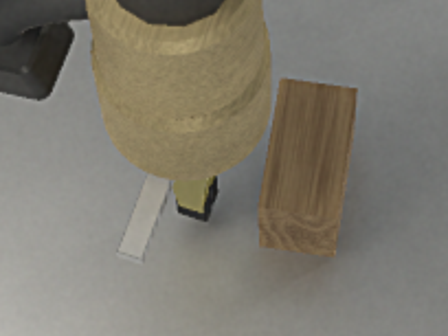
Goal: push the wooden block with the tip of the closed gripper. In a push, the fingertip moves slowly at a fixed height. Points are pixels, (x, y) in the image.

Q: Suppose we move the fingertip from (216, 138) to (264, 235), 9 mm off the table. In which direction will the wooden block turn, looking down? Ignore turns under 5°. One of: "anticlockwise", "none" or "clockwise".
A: anticlockwise
